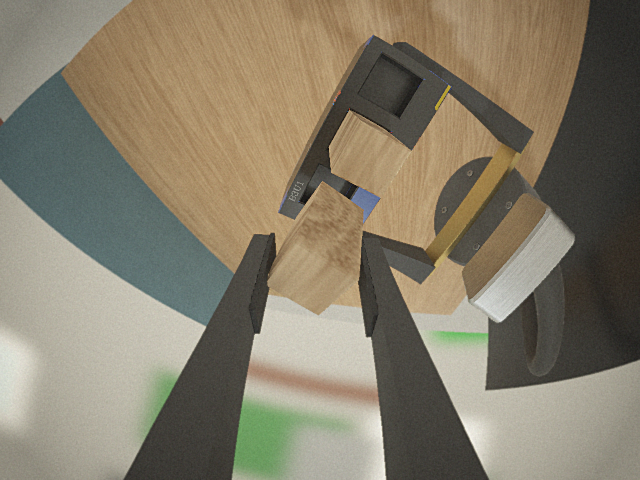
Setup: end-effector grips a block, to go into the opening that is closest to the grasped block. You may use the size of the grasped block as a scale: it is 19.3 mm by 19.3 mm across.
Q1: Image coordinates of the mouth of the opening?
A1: x=329, y=193
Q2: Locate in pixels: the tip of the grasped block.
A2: x=329, y=212
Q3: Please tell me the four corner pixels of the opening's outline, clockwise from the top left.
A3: x=319, y=164, x=359, y=184, x=337, y=218, x=299, y=201
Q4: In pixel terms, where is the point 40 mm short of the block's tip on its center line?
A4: x=308, y=280
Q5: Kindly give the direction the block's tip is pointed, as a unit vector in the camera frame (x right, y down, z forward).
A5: [0.17, -0.54, 0.82]
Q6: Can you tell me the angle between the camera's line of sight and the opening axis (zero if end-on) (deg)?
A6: 24°
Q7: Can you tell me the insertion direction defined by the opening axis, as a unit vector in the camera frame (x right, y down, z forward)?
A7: [0.01, -0.55, 0.83]
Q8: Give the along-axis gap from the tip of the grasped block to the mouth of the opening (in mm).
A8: 20 mm
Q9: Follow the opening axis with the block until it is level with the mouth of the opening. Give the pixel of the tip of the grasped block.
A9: x=328, y=192
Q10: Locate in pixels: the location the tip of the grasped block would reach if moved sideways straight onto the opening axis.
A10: x=330, y=213
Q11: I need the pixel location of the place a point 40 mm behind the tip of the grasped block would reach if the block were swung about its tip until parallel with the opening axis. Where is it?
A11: x=332, y=282
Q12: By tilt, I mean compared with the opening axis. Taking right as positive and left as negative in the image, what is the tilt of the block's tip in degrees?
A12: 9°
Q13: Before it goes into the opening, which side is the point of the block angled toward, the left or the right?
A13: It's angled toward the right.
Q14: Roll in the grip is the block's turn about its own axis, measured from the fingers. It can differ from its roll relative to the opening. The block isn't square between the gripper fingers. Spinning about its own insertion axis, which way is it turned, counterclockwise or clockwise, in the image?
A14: clockwise
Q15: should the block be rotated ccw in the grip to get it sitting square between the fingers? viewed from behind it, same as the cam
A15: yes
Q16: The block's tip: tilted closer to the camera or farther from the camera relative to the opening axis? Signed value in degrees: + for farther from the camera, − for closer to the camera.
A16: 1
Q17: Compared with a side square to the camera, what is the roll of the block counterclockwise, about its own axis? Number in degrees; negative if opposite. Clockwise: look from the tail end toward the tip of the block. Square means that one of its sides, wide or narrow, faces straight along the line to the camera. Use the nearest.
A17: -19
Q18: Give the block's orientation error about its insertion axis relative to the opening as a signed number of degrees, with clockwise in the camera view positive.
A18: 6°
